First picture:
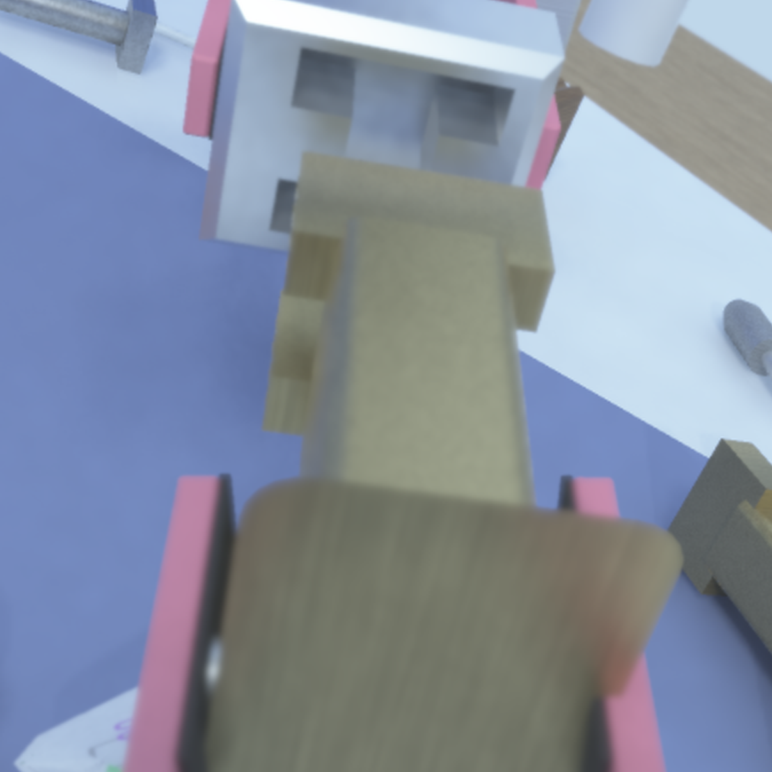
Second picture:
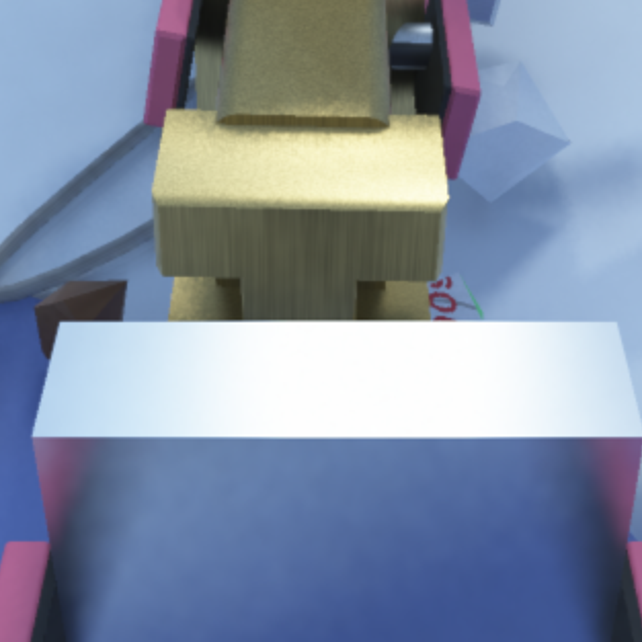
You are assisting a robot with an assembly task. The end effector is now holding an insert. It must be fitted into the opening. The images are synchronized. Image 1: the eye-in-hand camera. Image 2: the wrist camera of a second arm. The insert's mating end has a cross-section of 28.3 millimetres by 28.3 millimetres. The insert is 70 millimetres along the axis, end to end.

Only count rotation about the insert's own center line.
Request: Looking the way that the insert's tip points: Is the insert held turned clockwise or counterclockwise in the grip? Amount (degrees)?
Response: Clockwise, 10°
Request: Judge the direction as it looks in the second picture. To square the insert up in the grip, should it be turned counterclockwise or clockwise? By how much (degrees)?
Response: Clockwise, 10°
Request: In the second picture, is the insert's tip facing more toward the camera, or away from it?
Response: Toward
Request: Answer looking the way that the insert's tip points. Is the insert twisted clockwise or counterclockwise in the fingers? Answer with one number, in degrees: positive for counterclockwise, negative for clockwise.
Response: -10
